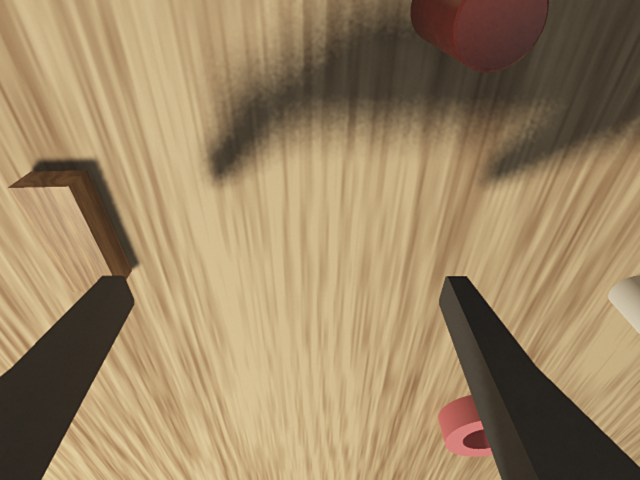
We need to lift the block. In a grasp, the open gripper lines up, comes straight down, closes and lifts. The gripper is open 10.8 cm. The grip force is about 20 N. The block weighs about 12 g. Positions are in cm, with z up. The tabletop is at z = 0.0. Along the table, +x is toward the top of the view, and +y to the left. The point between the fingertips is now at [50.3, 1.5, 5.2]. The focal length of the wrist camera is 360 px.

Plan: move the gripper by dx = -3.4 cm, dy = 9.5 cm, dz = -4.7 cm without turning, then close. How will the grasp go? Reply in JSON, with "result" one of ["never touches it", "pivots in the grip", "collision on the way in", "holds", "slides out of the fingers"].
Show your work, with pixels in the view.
Open fingertips: [0, 272] and [215, 272]
Their height above the table: 0.5 cm
Way in: clear.
The fingers overlap it by 1.0 cm from their tips.
Width at the pads: 2.4 cm
Once gripped, the pads press on it head-on.
Weight: about 12 g
Center of mass: [78, 235], 2.5 cm horizontally from the middle of where it's gripped
The pads can hold that.
Answer: {"result": "holds"}

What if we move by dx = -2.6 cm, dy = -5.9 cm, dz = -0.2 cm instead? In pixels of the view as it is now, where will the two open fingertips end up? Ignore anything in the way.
[304, 330] and [577, 330]
